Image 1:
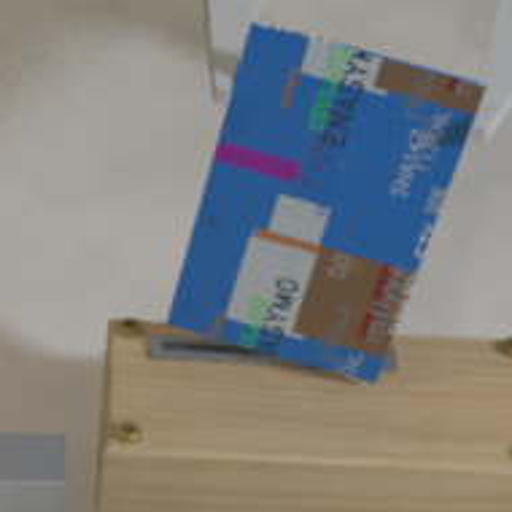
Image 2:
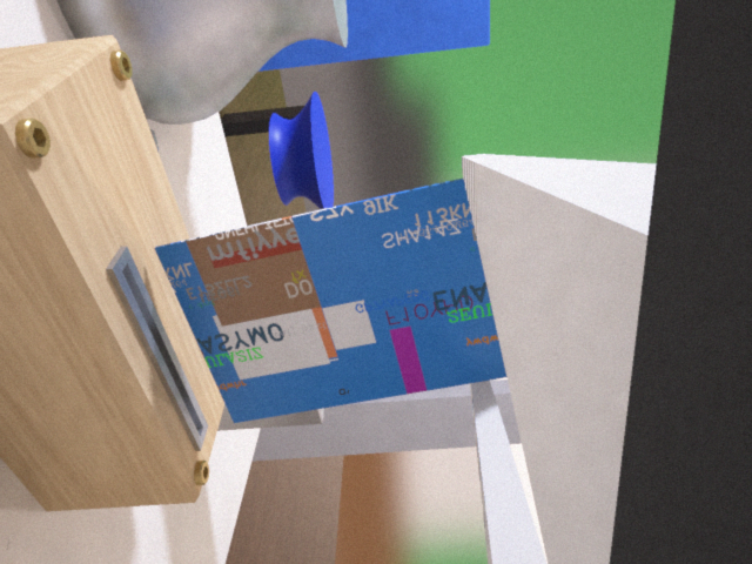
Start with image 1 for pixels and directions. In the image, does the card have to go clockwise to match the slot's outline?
No.

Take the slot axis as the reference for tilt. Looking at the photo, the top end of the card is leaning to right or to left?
right

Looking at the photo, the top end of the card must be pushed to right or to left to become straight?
left

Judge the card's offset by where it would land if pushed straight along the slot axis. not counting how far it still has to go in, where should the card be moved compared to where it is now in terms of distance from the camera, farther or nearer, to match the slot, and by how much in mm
farther, 7 mm
